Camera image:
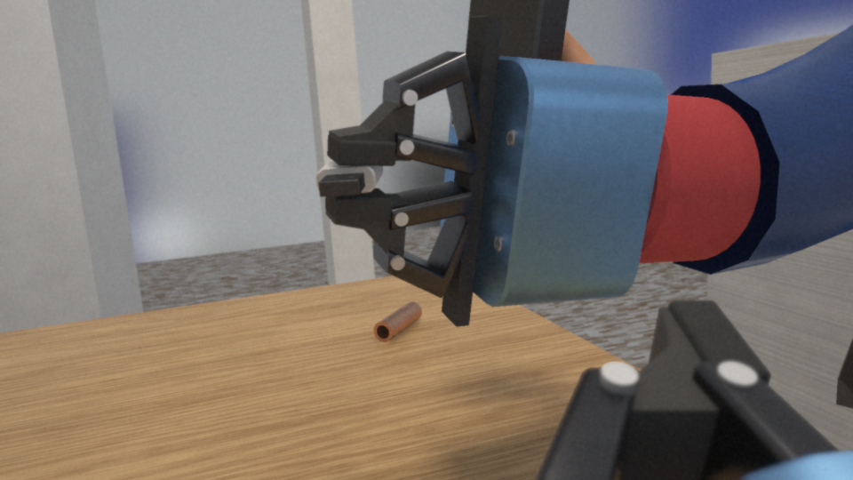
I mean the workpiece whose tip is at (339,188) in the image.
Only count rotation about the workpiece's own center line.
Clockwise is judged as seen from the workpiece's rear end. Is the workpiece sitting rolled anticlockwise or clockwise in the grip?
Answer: clockwise
